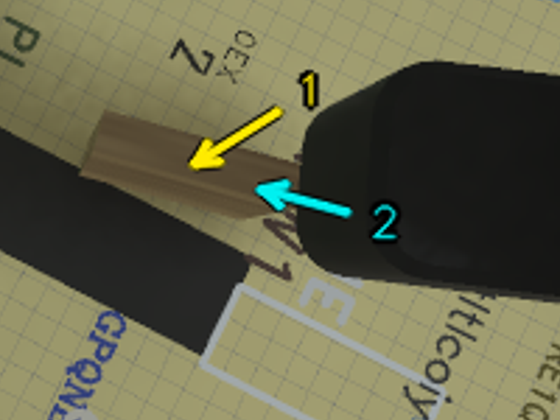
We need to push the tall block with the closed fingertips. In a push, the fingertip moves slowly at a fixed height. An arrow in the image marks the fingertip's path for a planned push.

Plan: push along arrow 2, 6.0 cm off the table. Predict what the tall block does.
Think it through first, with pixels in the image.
The push goes from (346, 212) to (261, 189).
In the image, it goes mostly left.
The center of mass is at (180, 171). Projected to the push's height, it's at (189, 165).
The push's line passes through the center of mass.
Pushing left, through the center of mass, slides it with almost no turn.
Answer: It slides along with almost no turn.
